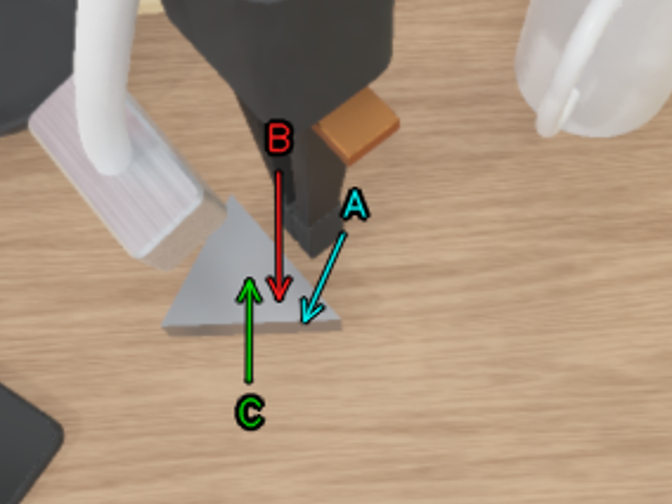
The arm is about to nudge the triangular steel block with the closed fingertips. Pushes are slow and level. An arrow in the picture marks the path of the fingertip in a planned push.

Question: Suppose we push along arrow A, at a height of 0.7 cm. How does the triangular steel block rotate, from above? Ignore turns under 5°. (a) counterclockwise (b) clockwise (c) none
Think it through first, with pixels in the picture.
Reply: The push goes from (343, 234) to (304, 320).
In the picture, it goes mostly down.
The center of mass is at (247, 285).
The push's line passes right of the center of mass.
Pushing down, right of the center of mass, turns it clockwise.
Answer: b
